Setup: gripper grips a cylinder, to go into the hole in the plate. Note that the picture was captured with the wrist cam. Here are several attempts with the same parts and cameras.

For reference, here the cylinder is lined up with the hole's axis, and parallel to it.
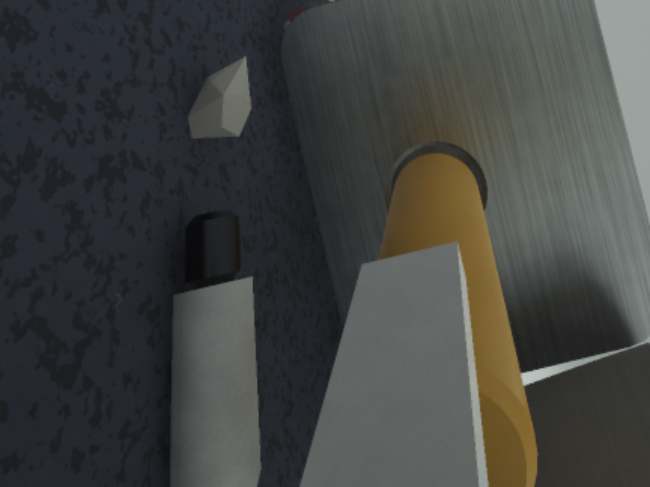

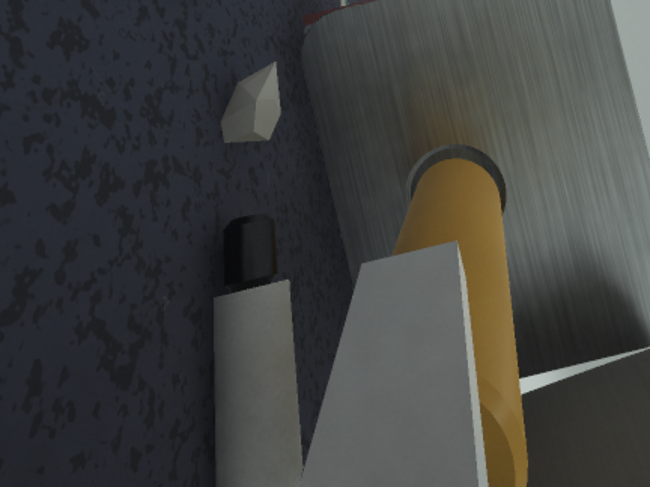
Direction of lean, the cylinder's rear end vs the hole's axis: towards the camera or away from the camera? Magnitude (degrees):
towards, 2 degrees

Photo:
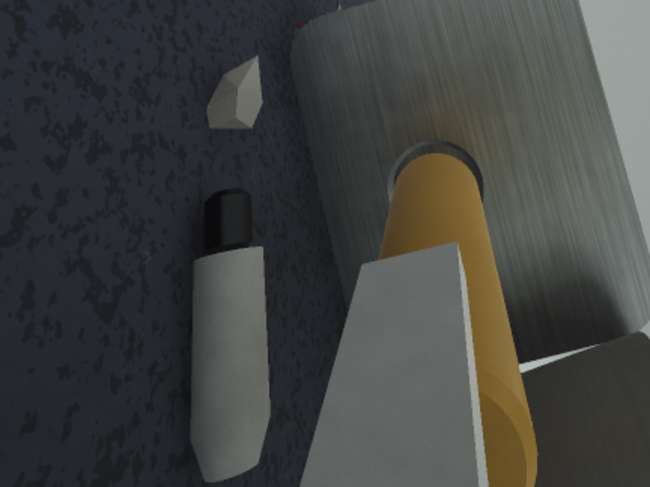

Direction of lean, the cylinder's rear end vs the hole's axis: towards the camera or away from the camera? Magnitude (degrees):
away, 2 degrees

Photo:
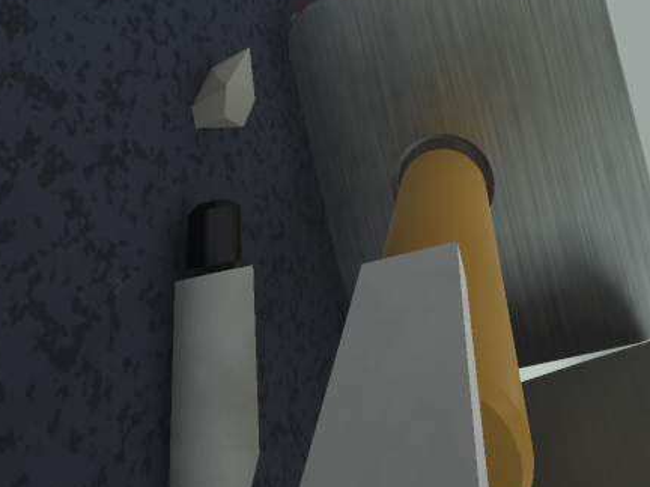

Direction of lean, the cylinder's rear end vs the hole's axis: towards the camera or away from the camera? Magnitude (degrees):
0 degrees

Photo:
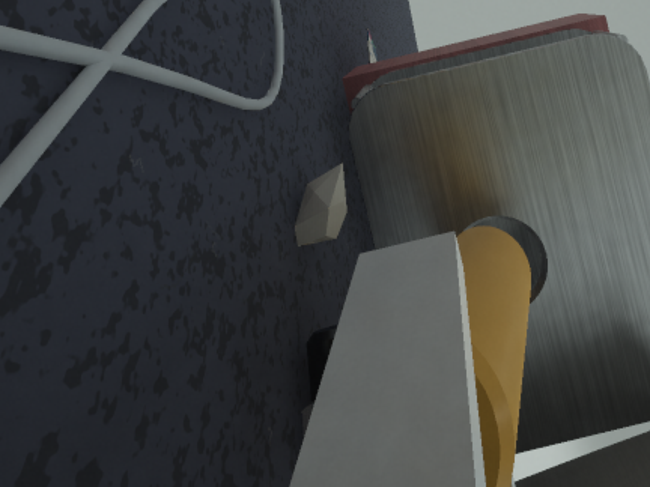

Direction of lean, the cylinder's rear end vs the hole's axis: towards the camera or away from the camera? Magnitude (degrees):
towards, 18 degrees

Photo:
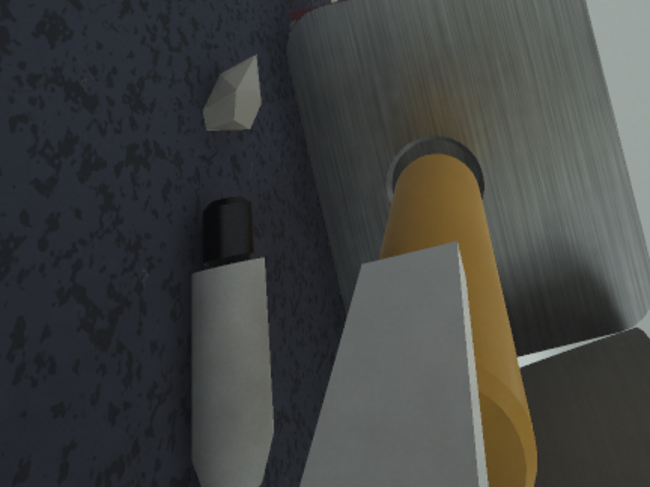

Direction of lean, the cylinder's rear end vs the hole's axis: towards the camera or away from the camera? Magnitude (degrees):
0 degrees

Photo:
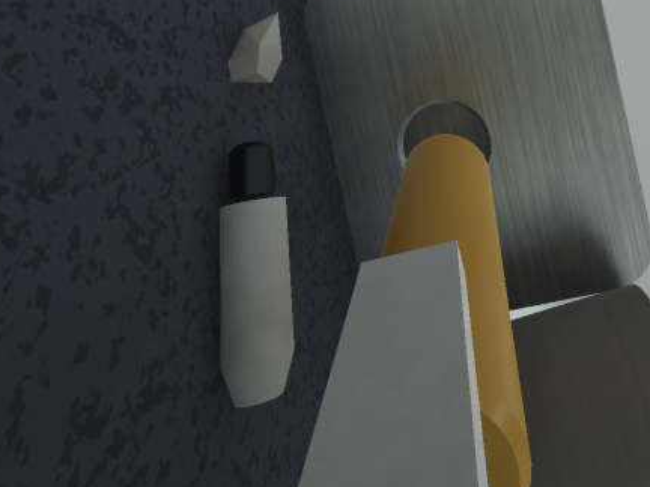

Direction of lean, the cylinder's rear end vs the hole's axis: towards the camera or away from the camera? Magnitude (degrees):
away, 2 degrees

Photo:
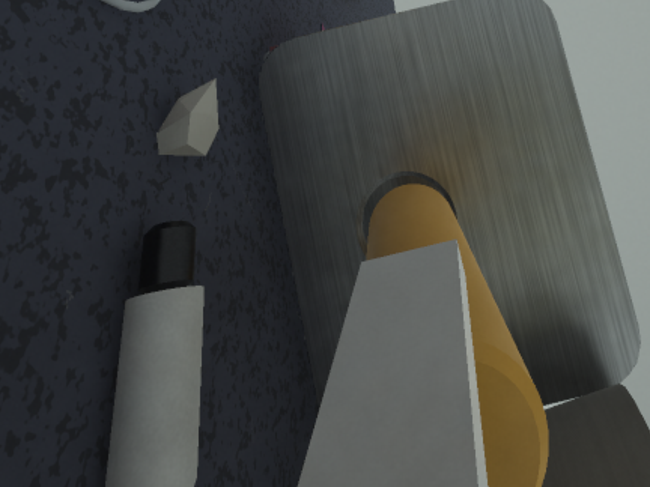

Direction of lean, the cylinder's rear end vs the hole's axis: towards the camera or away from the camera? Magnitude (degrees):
towards, 3 degrees
